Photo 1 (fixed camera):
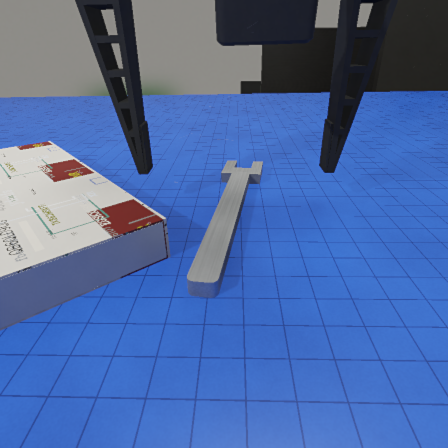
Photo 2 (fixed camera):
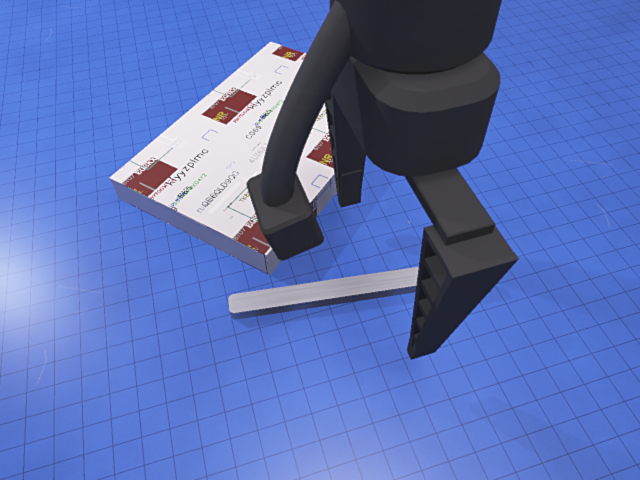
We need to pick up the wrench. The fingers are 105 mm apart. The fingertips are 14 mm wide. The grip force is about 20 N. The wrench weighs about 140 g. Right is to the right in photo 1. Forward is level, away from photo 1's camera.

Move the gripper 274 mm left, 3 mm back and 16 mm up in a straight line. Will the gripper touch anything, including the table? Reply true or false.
false
